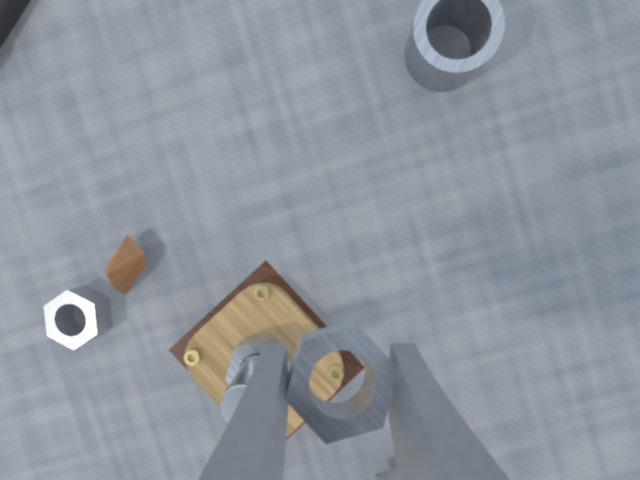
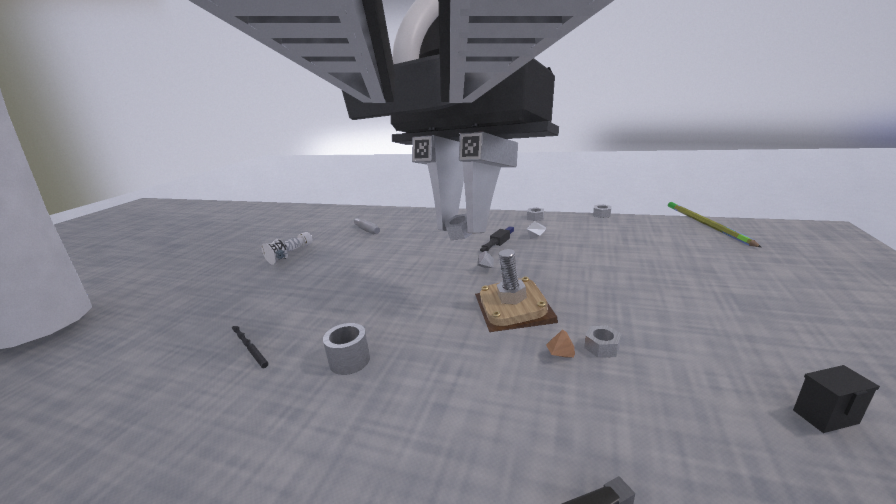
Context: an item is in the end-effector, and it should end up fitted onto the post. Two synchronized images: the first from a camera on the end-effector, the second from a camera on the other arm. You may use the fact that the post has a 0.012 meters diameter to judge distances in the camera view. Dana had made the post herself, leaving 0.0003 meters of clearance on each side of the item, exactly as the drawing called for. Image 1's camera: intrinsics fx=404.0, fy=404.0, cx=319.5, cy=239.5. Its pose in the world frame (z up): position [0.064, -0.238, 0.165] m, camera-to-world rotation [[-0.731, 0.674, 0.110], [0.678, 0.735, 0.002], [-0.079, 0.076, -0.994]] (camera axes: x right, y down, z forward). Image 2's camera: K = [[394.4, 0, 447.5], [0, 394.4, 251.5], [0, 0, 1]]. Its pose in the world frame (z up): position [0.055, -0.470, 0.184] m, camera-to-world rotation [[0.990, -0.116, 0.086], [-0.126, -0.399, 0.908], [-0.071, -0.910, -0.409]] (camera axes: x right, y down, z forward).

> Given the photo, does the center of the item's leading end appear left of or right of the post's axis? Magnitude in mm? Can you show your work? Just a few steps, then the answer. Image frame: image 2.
Leading end at [462, 233], post at [506, 252]
Gap along the axis ≈ 20.0 mm
Pushed straight on, it lands at [467, 258]
Its miss has a component of 39.9 px left
Scale that way ≈ 1.4 px/mm
Offset = 39.9 / 1.4 = 28.5 mm
Answer: Left, 28.5 mm

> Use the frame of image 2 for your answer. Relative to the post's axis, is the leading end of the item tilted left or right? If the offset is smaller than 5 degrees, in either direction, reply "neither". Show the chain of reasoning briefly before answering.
Leading end at [462, 233]
10 mm back along its center line: [458, 220]
If it were straight, that would be at [460, 219]
The difference has a component of 2.0 px left
At about 1.45 px/mm, that's 2.0 / 1.45 = 1.4 mm
Its back end leans asin(1.4 / 10) = 8° that way, so its leading end points right
Answer: Right

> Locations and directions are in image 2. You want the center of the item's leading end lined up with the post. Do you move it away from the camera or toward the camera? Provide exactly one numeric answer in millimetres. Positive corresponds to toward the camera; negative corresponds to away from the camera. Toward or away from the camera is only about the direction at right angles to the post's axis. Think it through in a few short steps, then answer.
Image 2: leading end at [462, 233], post at [506, 252]
Image 1: leading end at [335, 372], post at [241, 407]
Let g be the gap along the axis, d the offset away from image 2's camera, and s the offset to the right in image 2
s ≈ -28.6 mm
In image 2 it looks 17.4 mm out along the axis: 0.9 g + 0.44 d + 0.02 s = 17.4
In image 1 it looks 14.9 mm across the axis (right is positive): 0.86 d - 0.51 s = 14.9
Solving: g = 19.8 mm, d = 0.4 mm
Answer: 0.4

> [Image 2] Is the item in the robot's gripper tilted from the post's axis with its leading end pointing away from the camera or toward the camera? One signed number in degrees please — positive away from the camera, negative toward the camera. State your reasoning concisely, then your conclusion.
Leading end at [462, 233]
10 mm back along its center line: [458, 220]
If it were straight, that would be at [460, 219]
The difference has a component of 0.2 px toward the camera
At about 0.51 px/mm, that's 0.2 / 0.51 = 0.4 mm
Its back end leans asin(0.4 / 10) = 2° that way, so its leading end points away from the camera
Answer: 2
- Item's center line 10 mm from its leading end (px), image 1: [342, 384]
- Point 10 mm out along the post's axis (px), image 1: [233, 425]
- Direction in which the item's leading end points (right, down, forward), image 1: [-0.10, 0.10, 0.99]
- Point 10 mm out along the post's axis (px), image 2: [504, 239]
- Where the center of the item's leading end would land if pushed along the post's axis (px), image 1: [332, 346]
